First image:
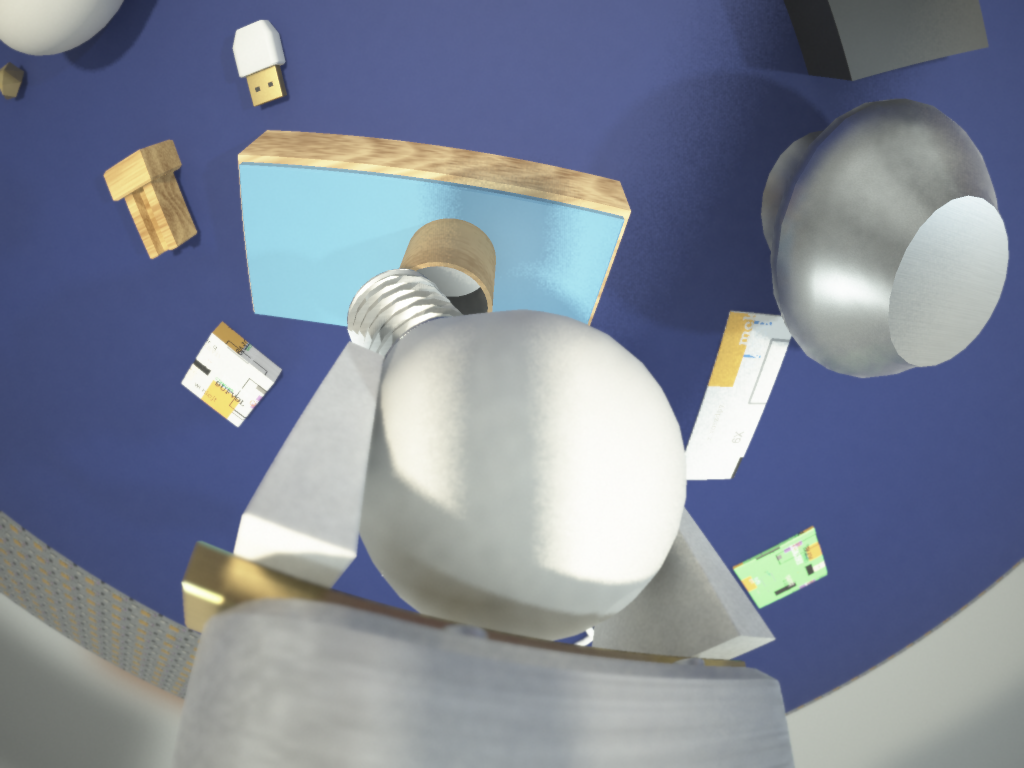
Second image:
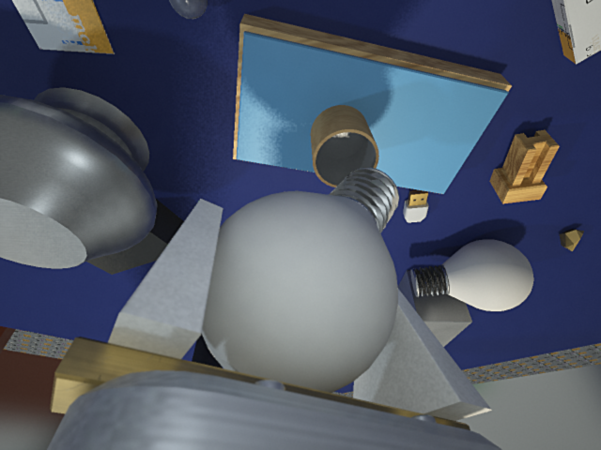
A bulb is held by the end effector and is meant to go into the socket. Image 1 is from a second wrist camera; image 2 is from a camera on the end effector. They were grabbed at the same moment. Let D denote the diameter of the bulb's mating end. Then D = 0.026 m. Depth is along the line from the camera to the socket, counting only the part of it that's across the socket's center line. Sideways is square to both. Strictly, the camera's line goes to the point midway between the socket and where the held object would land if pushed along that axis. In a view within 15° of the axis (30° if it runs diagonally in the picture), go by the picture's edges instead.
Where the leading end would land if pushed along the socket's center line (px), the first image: (401, 283)
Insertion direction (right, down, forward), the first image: [0.01, -0.69, 0.72]

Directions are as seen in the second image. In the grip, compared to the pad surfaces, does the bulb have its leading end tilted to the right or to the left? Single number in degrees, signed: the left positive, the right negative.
-28
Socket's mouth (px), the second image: (345, 160)
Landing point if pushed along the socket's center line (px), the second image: (365, 176)
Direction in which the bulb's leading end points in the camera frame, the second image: [0.53, -0.56, 0.64]
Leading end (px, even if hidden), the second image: (371, 192)
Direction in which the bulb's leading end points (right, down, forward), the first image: [-0.53, -0.59, 0.61]

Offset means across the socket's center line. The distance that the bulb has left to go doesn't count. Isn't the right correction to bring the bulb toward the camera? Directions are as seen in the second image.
Yes

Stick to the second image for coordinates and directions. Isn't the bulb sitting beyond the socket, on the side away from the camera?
Yes
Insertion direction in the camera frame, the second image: [-0.01, -0.67, 0.75]
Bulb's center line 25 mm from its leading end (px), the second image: (346, 224)
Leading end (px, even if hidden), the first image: (392, 311)

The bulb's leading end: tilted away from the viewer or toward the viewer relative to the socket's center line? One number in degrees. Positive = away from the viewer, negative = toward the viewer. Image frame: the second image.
13

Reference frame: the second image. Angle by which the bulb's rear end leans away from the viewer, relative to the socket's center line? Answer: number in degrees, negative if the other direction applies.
-13
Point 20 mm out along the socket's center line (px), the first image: (430, 352)
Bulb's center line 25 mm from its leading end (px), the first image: (432, 365)
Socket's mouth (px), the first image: (440, 307)

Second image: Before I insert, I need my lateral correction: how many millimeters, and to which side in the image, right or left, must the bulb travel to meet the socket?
6.8 mm, left

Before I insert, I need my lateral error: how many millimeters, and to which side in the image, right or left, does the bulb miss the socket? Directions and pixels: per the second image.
6.8 mm, right

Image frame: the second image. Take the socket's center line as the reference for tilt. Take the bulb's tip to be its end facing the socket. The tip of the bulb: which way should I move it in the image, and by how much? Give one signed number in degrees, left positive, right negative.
30°

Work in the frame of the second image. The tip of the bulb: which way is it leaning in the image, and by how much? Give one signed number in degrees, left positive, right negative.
-30°

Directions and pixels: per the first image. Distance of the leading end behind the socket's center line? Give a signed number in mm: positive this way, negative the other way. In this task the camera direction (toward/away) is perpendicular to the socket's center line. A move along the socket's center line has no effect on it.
-4.4

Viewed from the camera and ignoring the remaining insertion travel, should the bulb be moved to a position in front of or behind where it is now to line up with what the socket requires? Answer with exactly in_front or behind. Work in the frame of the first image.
behind
